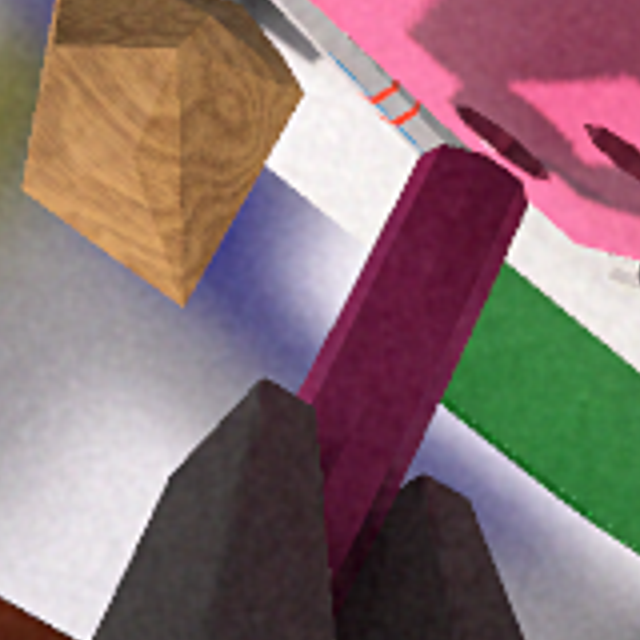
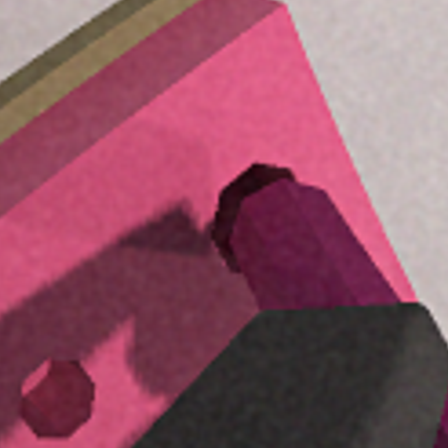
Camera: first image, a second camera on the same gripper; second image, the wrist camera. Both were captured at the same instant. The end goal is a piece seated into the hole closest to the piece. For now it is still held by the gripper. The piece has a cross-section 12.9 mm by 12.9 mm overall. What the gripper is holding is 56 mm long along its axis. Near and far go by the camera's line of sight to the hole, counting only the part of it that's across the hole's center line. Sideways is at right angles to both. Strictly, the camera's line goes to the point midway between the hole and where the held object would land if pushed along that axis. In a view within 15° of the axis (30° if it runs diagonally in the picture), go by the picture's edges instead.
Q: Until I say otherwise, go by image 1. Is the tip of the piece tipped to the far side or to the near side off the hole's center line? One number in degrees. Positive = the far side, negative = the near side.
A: 18
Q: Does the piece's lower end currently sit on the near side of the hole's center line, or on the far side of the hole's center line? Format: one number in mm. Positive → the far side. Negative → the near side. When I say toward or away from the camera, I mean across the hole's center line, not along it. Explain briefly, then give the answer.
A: Image 1: tip at (473, 180), hole at (502, 145)
Image 2: tip at (287, 234), hole at (261, 220)
Let g be the gap along the axis, d the offset away from image 1's camera, and s the offset to the right in image 1
s ≈ 0.0 mm
In image 1 it looks 5.2 mm out along the axis: 0.98 g + 0.2 d = 5.2
In image 2 it looks -0.1 mm across the axis (down is positive): -0.98 d - 0.19 s = -0.1
Solving: g = 5.3 mm, d = 0.1 mm
Answer: 0.1
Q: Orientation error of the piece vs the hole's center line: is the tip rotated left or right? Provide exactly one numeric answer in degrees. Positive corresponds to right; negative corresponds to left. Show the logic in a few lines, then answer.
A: Tip at (473, 180)
30 mm back along its center line: (364, 407)
If it were straight, that would be at (303, 380)
The difference has a component of 62.3 px right
At about 9.17 px/mm, that's 62.3 / 9.17 = 6.8 mm
Its rear end leans asin(6.8 / 30) = 13° that way, so its tip points left
Answer: -13
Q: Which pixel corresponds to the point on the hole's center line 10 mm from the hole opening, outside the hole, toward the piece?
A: (448, 211)
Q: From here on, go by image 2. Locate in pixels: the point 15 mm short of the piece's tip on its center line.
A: (320, 293)
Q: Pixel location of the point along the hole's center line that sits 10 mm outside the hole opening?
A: (310, 247)
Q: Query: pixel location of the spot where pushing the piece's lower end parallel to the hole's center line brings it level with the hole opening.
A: (261, 220)
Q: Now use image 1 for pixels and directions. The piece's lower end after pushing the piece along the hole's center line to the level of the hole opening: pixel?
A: (502, 145)
